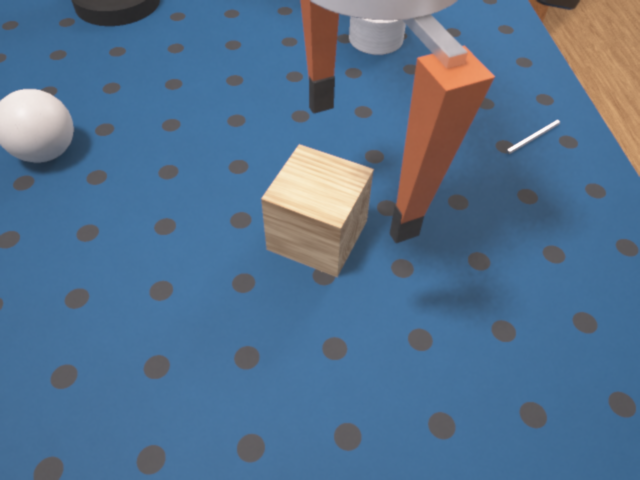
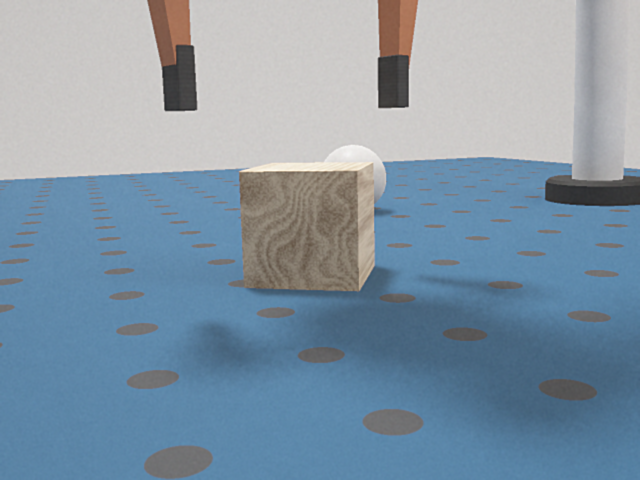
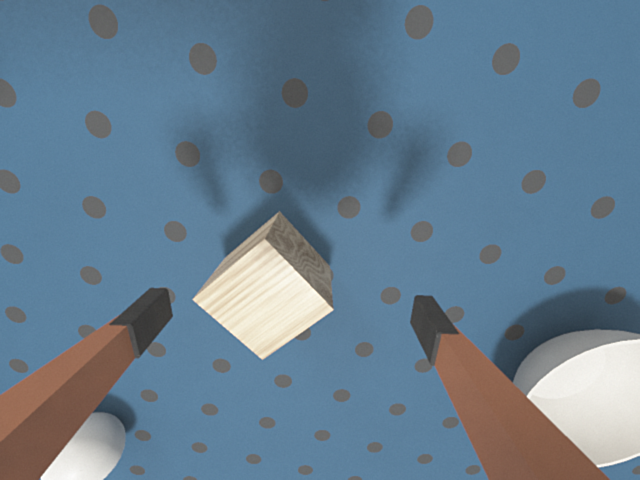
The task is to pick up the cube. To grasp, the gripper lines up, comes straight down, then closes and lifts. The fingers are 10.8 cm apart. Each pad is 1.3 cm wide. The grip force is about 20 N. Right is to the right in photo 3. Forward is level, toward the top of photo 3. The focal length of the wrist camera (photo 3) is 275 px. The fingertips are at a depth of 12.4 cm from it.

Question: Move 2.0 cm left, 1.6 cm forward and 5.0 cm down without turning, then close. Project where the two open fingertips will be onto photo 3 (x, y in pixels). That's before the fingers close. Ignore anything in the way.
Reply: (175, 233) and (355, 238)

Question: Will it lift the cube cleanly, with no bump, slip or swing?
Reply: No.
